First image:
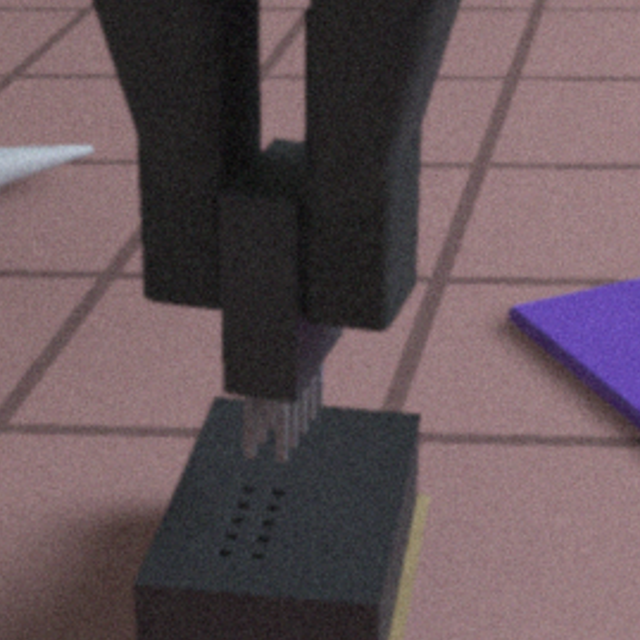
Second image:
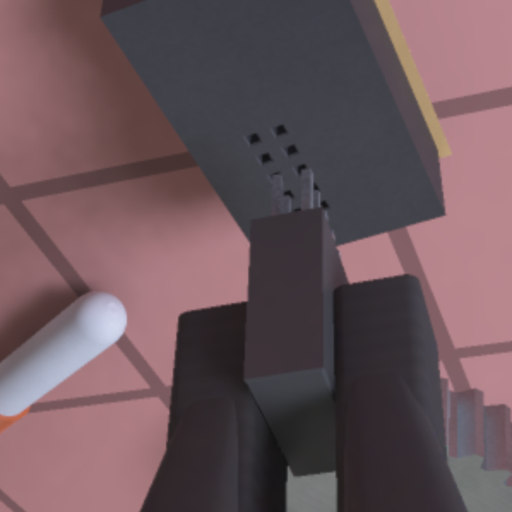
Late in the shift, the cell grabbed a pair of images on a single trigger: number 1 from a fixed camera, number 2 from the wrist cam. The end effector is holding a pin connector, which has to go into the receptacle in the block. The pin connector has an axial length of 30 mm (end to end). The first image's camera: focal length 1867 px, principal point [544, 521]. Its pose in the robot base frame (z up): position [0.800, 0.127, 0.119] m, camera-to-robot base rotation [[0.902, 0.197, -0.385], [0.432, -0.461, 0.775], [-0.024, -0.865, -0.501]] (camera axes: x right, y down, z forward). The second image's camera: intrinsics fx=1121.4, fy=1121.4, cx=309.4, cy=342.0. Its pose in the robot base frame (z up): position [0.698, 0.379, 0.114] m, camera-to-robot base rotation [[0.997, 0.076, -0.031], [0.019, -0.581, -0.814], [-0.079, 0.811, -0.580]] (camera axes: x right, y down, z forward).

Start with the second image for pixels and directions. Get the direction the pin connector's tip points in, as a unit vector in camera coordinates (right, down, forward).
[0.00, -0.79, 0.62]
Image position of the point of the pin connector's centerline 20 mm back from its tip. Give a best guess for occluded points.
[307, 350]
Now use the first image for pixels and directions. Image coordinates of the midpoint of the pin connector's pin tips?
[285, 429]
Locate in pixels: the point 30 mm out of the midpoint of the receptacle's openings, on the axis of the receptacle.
[249, 272]
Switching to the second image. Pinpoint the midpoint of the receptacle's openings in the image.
[288, 174]
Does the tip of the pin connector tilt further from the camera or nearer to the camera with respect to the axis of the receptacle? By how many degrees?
0°
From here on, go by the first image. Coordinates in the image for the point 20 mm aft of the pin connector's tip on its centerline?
[284, 259]
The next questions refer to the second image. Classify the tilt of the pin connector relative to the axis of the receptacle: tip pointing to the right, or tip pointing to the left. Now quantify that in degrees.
1° right
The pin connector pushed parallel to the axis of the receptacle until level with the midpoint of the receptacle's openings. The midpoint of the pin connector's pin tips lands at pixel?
[307, 154]
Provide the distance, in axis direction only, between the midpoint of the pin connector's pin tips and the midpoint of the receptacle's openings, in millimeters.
11
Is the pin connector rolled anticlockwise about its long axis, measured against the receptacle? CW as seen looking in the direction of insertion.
No
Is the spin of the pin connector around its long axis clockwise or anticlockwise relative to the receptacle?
Clockwise
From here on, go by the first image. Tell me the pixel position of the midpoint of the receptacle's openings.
[251, 520]
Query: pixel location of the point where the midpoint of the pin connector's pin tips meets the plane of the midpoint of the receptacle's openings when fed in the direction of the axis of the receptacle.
[284, 513]
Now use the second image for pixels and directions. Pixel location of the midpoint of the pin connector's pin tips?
[308, 216]
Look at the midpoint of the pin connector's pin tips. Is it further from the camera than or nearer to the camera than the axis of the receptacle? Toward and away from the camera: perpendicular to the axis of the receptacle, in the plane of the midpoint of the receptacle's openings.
Nearer
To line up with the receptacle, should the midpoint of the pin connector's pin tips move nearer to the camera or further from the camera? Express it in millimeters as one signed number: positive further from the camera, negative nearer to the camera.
3
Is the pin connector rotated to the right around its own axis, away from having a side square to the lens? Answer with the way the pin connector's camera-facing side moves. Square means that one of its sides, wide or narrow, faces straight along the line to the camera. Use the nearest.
No
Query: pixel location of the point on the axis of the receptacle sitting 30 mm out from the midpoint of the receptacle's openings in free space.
[288, 364]
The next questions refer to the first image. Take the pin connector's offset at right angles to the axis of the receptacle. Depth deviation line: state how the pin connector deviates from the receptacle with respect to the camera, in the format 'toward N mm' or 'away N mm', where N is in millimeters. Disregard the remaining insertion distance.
away 2 mm
